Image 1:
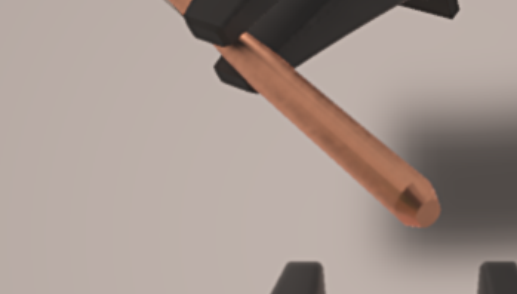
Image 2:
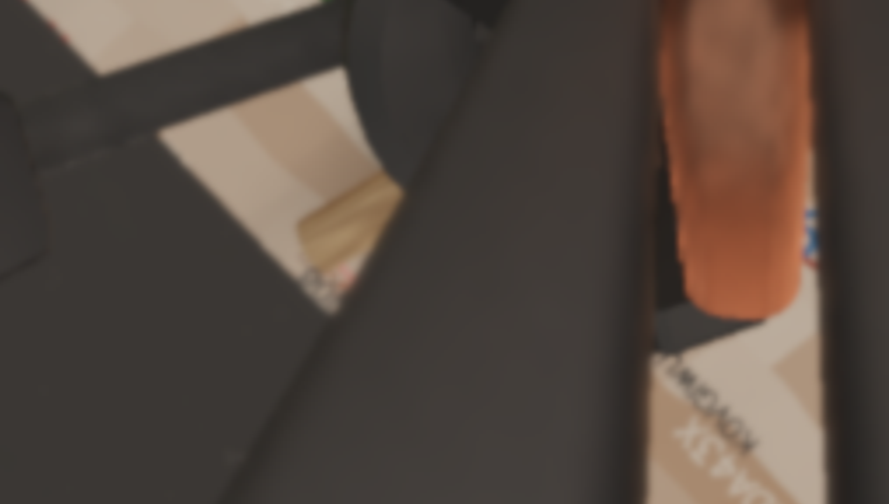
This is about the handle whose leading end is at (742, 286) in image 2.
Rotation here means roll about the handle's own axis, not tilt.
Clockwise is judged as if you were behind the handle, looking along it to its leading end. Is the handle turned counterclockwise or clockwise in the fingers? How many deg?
6.0° clockwise
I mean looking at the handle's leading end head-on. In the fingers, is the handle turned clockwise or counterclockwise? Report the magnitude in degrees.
6.0° counterclockwise
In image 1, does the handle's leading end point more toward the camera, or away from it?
toward
